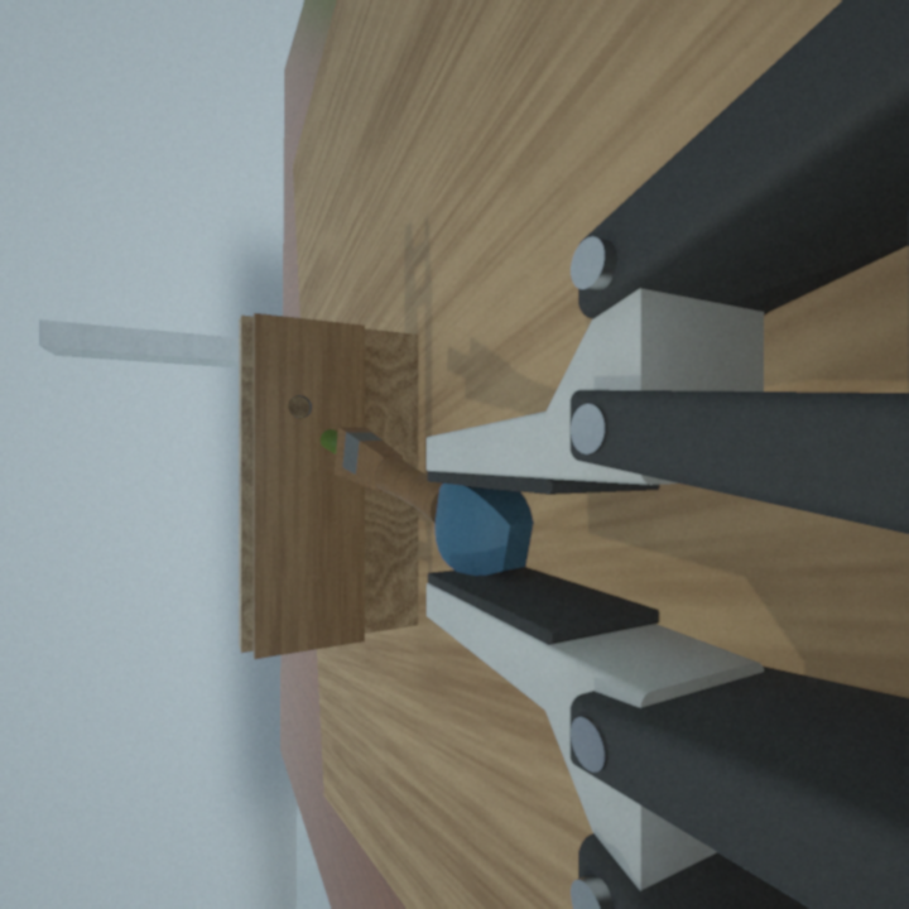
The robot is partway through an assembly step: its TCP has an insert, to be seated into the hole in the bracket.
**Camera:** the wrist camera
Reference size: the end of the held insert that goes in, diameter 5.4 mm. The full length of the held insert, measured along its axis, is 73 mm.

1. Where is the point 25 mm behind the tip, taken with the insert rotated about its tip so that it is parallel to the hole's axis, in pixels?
(357, 435)

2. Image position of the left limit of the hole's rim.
(288, 406)

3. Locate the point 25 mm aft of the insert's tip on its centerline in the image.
(374, 464)

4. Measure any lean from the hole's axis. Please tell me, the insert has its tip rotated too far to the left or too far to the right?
Too far to the left.

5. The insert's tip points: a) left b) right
a

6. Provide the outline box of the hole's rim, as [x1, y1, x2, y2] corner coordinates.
[288, 395, 311, 417]

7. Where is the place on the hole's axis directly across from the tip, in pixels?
(309, 403)

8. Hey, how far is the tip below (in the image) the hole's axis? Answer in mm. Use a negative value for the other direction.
9.1

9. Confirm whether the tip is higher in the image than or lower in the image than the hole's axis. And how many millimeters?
9.1 mm lower

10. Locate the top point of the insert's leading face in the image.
(330, 428)

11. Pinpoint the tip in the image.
(329, 438)

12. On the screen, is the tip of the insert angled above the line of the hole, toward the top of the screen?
Yes

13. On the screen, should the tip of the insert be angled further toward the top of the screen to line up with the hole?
No

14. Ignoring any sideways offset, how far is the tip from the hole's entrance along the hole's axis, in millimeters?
Can't tell exactly from nearly end-on: probably 9 to 26 mm. A side view would settle it.

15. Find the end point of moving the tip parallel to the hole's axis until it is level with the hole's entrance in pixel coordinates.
(319, 439)
